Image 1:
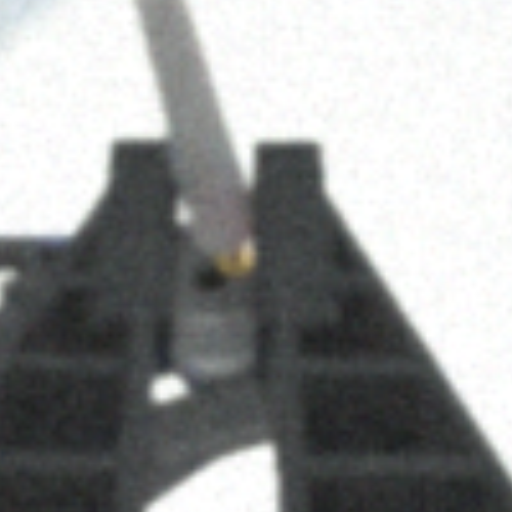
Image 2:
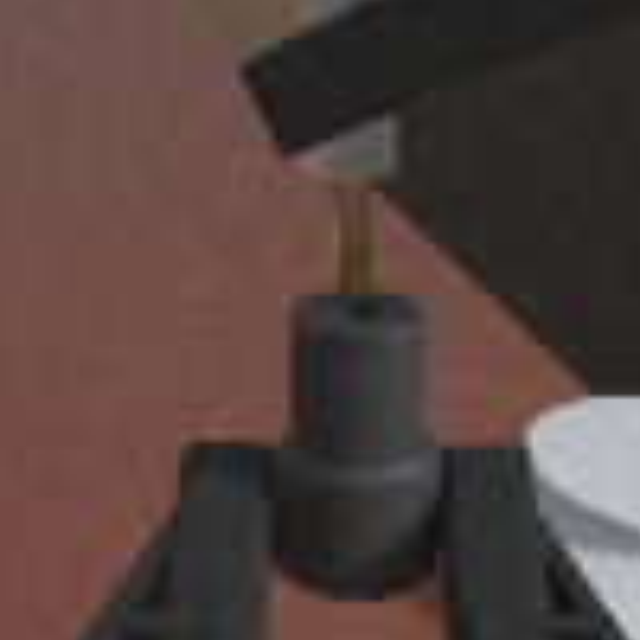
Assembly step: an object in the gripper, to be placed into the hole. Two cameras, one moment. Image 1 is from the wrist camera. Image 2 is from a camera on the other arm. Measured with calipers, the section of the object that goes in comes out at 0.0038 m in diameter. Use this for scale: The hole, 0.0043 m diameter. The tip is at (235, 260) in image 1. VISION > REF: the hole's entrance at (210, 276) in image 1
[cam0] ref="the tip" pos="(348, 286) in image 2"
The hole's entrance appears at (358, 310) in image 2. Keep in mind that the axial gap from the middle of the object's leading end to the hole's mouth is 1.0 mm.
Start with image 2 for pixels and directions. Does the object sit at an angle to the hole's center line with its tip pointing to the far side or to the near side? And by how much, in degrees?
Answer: far side, 4°

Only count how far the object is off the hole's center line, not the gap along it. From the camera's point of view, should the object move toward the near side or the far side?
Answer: Toward the near side.

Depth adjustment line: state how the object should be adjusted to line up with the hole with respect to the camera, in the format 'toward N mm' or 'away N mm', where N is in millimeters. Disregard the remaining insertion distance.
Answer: toward 3.3 mm
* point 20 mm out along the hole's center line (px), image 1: (199, 201)
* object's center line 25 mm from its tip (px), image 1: (207, 164)
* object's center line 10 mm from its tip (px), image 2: (348, 173)
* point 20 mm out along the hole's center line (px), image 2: (359, 70)
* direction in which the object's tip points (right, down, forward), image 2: [0.00, 0.89, 0.46]
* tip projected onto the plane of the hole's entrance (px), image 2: (348, 296)
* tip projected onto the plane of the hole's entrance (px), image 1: (236, 263)
